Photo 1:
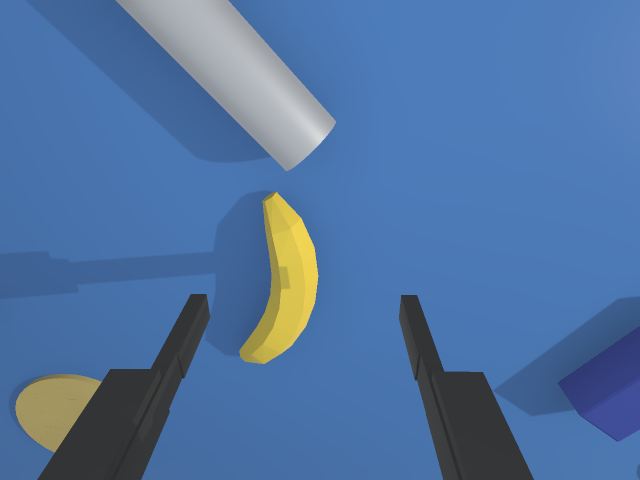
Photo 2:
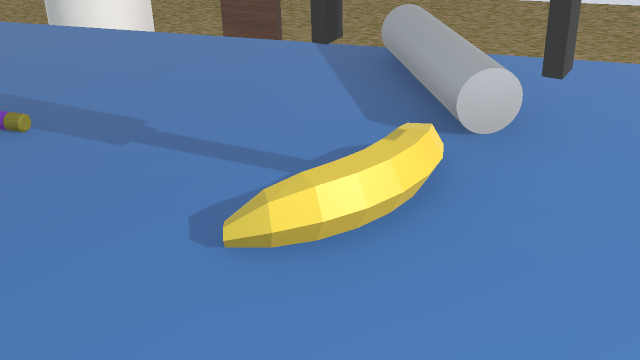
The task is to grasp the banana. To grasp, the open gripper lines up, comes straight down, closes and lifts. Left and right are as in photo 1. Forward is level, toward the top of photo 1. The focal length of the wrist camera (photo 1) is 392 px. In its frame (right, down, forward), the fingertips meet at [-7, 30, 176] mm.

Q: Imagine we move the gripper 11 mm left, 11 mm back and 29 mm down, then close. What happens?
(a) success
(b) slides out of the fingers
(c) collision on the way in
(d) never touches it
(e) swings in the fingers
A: d

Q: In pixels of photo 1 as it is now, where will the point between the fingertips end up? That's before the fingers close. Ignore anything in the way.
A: [286, 291]

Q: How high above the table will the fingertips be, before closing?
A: 27 mm

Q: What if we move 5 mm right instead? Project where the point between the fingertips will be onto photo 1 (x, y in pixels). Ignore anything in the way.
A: [314, 306]

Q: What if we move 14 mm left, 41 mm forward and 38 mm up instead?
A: [251, 272]
